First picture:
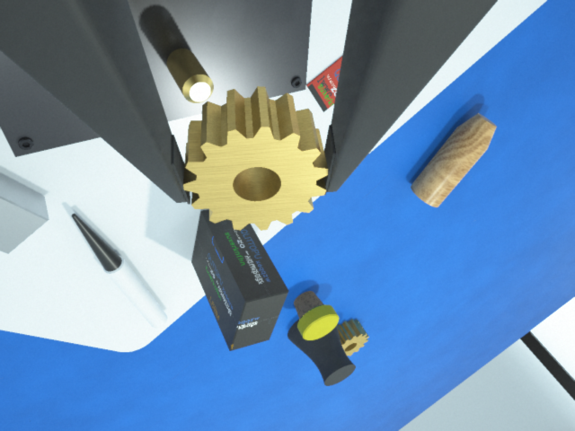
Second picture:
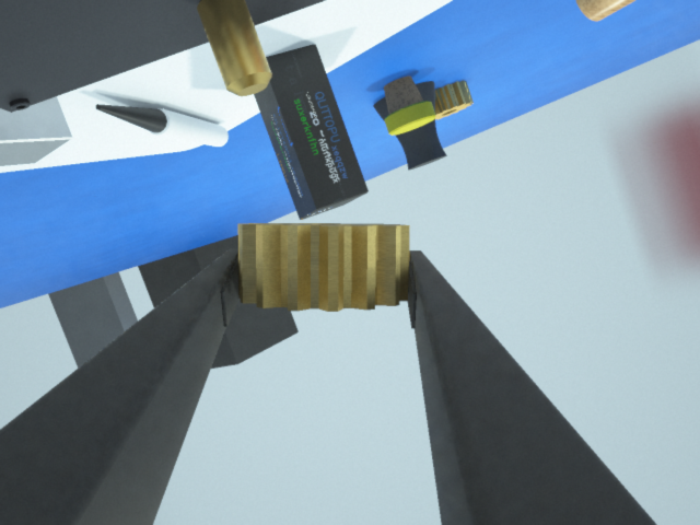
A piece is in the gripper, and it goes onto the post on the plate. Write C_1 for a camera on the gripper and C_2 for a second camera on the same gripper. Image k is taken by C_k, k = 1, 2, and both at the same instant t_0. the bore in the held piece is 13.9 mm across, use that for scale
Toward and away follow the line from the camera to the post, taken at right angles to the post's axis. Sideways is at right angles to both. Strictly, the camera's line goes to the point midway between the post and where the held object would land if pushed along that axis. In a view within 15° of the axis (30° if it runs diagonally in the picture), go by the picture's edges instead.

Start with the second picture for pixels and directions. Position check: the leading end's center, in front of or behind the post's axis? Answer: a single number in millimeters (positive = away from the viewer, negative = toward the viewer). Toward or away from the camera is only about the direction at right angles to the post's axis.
-2

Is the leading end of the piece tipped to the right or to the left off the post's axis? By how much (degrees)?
20° right

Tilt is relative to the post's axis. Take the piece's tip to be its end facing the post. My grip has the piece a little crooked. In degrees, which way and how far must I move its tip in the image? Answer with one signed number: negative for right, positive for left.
20°

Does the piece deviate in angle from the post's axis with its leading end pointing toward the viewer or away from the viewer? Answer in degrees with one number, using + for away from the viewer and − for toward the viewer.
-2

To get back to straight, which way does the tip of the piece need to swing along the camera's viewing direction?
Away from the camera
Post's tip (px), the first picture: [200, 92]
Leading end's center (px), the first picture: [254, 143]
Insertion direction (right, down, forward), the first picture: [-0.44, -0.67, 0.60]
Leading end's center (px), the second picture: [324, 224]
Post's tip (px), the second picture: [252, 90]
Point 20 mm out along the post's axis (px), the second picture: [281, 168]
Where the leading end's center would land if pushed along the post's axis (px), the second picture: [272, 80]
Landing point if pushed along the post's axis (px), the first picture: [213, 84]
